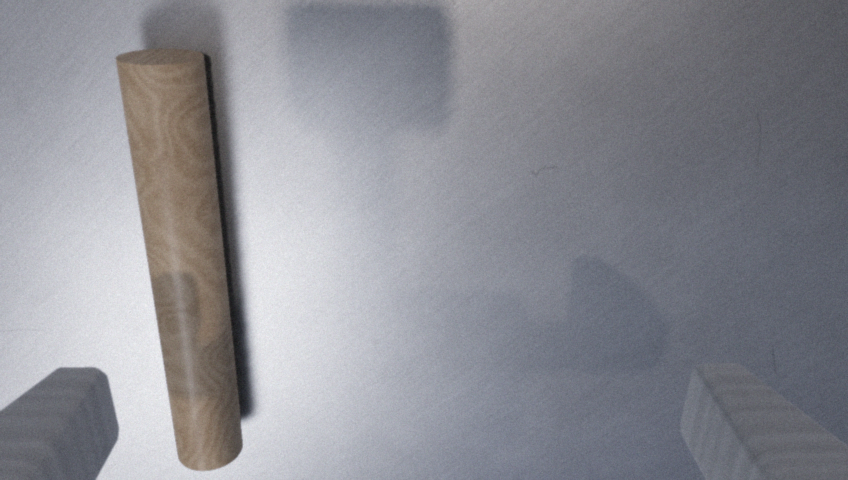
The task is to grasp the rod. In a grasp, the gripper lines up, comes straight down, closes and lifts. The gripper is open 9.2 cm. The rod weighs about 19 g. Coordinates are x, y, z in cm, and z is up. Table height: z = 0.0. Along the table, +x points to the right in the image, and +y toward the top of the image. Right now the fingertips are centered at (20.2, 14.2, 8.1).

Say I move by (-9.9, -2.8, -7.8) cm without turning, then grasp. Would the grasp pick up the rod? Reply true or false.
false
